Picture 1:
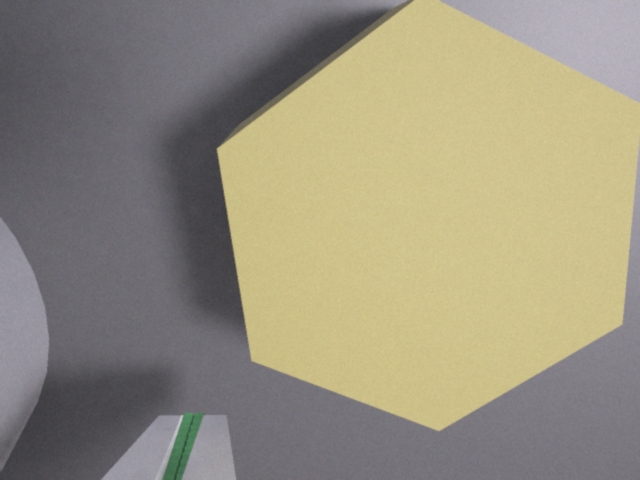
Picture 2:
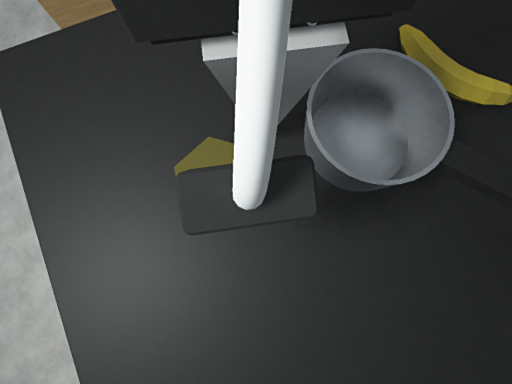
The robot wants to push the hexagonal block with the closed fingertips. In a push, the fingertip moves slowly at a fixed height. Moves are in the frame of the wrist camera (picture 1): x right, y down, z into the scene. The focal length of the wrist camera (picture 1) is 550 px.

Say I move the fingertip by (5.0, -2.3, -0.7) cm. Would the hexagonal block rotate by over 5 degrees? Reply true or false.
true
